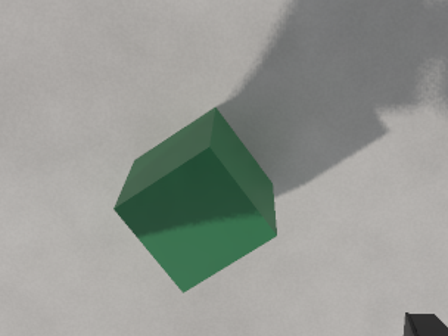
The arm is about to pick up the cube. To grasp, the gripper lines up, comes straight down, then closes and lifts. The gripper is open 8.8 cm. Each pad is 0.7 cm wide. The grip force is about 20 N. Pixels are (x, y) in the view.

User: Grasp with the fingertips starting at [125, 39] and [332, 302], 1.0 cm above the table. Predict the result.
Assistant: It's held firmly, and lifts cleanly.
